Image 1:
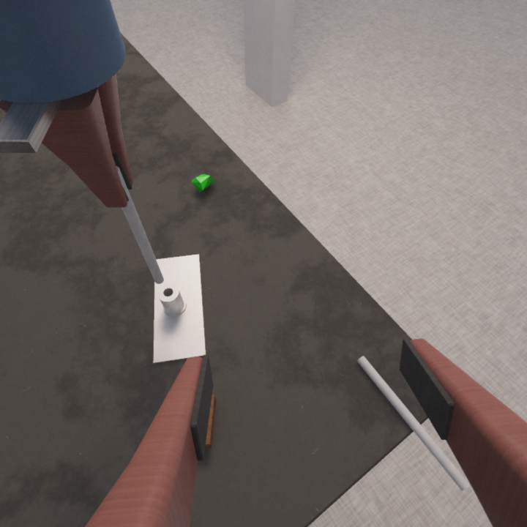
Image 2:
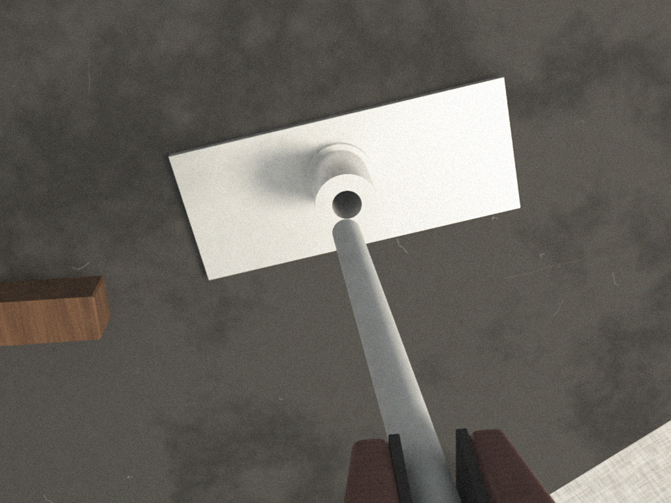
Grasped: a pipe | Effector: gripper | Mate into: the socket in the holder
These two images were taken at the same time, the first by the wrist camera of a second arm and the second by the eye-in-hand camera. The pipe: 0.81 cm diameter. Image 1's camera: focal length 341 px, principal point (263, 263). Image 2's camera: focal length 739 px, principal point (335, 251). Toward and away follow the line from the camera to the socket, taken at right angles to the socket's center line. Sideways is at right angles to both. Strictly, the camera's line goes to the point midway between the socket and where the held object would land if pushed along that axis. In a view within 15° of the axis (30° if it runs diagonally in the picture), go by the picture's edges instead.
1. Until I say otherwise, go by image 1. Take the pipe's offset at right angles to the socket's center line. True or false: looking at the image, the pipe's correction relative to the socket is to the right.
True
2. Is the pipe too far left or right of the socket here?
left
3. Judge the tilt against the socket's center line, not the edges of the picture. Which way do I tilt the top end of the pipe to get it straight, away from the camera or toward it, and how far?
Toward the camera, 1.6 degrees
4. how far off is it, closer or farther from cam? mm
closer, 1 mm
